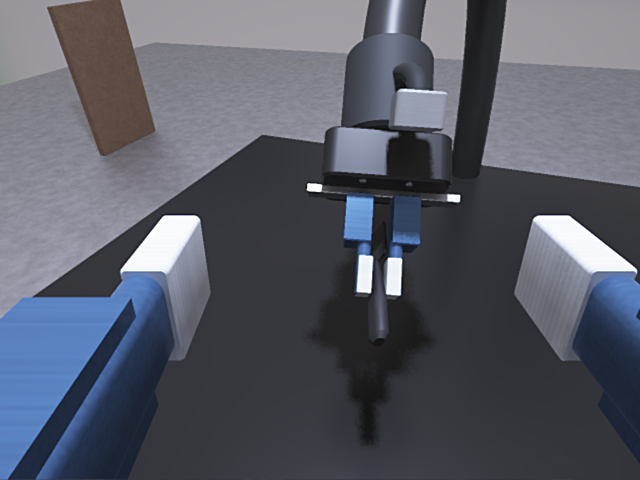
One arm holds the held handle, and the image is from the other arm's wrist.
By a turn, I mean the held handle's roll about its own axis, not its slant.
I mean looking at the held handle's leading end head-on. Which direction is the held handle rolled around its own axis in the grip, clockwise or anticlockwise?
clockwise
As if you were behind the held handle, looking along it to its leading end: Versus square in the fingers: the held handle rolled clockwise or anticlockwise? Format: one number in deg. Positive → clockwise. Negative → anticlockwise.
-25.0
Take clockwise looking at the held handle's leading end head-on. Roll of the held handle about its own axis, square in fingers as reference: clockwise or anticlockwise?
clockwise
